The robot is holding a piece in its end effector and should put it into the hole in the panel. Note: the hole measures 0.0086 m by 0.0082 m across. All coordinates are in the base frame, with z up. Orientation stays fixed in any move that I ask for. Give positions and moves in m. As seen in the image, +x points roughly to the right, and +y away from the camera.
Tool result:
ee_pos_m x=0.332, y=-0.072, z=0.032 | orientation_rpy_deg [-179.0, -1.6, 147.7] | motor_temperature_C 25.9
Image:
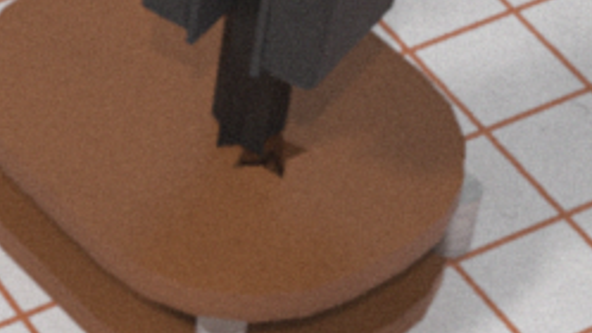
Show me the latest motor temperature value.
25.9 C
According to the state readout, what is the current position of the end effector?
x=0.332, y=-0.072, z=0.032
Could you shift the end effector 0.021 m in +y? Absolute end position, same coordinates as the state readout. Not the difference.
x=0.332, y=-0.051, z=0.032
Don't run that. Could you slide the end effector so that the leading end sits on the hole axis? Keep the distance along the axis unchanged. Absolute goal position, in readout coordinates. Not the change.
x=0.334, y=-0.074, z=0.032
